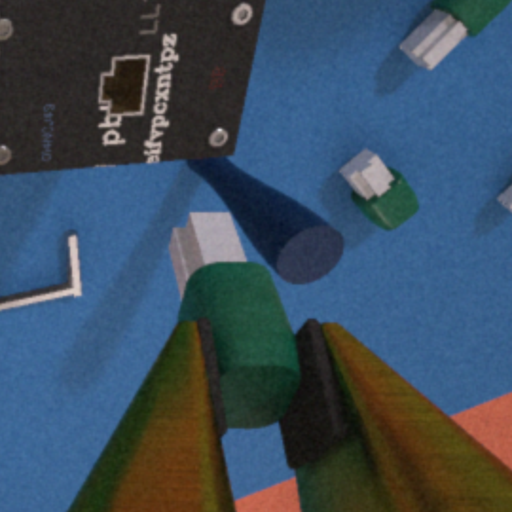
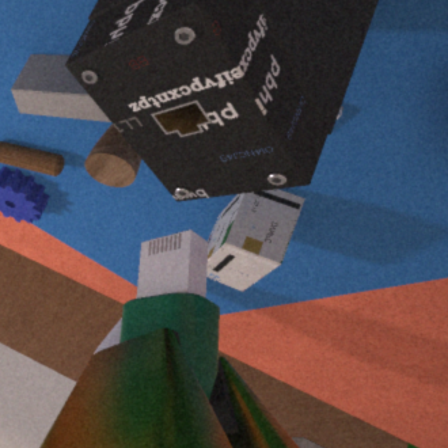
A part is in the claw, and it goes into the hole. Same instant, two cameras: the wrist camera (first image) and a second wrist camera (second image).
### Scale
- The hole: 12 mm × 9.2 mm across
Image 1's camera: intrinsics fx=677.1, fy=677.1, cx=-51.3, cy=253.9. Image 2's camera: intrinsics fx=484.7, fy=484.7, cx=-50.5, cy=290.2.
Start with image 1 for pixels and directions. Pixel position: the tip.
(202, 236)
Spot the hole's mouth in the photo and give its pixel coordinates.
(128, 86)
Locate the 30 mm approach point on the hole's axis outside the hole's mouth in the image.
(186, 138)
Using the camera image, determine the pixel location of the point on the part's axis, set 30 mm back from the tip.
(244, 374)
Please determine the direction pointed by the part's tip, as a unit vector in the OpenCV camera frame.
[0.07, -0.69, 0.72]
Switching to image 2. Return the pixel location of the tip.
(173, 241)
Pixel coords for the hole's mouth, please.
(180, 118)
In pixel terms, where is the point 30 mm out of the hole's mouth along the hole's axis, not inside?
(138, 209)
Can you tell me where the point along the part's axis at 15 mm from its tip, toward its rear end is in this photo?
(169, 305)
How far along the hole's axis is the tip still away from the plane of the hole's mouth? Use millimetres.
40.8 mm
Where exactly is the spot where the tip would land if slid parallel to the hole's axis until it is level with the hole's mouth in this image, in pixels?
(234, 101)
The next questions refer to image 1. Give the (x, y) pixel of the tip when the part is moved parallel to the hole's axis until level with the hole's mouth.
(124, 147)
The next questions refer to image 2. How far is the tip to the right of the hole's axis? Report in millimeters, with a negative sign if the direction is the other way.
10.0
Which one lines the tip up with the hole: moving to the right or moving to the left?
Left
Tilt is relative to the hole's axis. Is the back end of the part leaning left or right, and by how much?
Right, 16.1°
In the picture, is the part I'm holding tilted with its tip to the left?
Yes
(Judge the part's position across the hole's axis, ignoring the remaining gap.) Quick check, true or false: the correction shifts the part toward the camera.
False
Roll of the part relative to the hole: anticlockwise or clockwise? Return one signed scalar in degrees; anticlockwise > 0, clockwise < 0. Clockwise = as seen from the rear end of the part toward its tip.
2.0
